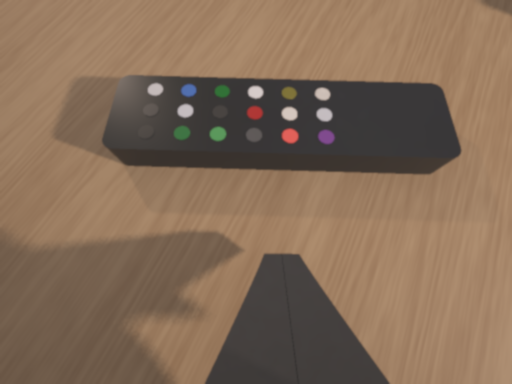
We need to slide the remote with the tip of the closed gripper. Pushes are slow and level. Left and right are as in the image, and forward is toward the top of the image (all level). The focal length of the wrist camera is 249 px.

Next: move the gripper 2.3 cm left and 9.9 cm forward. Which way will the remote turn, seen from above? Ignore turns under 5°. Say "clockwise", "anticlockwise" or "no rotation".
clockwise

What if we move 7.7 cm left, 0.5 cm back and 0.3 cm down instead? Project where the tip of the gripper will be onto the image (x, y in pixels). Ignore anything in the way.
(79, 272)

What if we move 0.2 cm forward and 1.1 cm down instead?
(278, 255)

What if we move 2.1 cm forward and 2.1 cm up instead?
(284, 188)

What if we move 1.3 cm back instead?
(282, 295)
